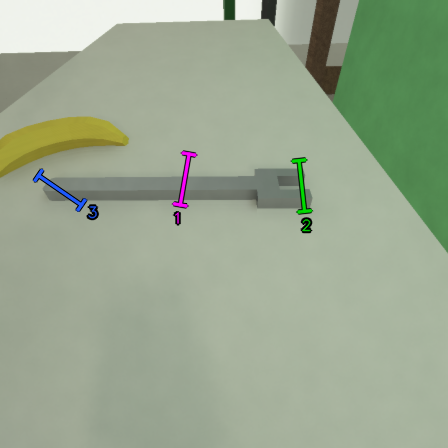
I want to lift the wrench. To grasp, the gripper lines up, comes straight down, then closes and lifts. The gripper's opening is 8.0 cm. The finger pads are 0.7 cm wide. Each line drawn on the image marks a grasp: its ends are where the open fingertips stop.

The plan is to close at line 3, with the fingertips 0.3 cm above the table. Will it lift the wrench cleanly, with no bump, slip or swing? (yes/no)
no
